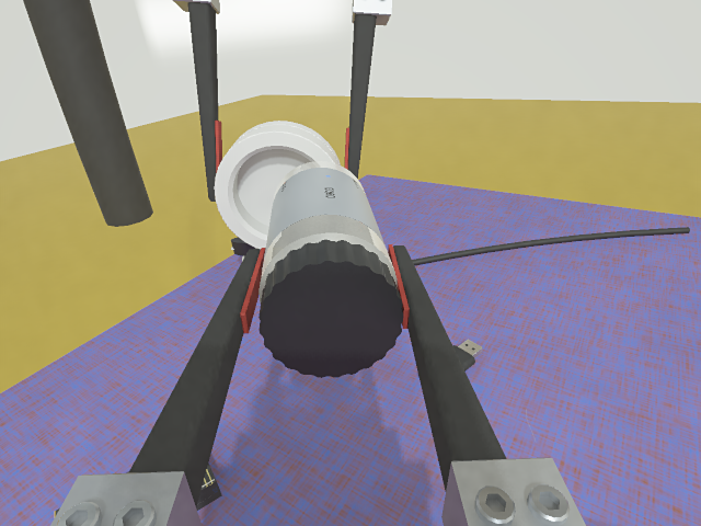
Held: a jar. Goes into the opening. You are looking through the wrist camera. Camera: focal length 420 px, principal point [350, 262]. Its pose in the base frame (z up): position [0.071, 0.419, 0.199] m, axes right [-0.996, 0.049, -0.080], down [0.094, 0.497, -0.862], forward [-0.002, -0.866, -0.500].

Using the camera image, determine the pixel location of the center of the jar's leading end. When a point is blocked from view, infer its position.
[320, 205]

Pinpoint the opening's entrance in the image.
[280, 197]

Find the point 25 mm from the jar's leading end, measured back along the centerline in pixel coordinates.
[322, 228]

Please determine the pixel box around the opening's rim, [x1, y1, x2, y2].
[232, 150, 327, 239]

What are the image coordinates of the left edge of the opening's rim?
[232, 189]

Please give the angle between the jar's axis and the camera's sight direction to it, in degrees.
21.7

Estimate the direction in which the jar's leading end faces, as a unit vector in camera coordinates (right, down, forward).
[-0.10, -0.49, 0.87]

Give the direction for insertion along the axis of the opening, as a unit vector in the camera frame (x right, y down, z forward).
[-0.05, -0.50, 0.87]

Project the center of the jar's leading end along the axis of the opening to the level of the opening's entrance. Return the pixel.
[320, 196]

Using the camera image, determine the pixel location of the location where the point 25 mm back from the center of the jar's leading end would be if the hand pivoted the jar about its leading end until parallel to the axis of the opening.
[319, 229]

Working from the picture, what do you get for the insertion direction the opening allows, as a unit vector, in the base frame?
[0.00, -1.00, 0.00]

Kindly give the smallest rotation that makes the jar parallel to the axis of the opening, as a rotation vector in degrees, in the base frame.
[0, 0, -3]

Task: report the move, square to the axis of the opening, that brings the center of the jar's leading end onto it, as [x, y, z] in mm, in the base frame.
[19.0, 0.0, 1.4]

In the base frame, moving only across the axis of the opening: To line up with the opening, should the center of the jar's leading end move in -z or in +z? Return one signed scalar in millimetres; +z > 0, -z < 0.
1

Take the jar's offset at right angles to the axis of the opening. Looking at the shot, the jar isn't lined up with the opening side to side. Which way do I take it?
Left

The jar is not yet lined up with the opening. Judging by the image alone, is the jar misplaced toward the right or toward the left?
Toward the right

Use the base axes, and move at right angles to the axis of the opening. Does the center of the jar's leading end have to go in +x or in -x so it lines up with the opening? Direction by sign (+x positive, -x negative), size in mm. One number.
19

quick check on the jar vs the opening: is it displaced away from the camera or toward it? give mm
toward the camera, 4 mm
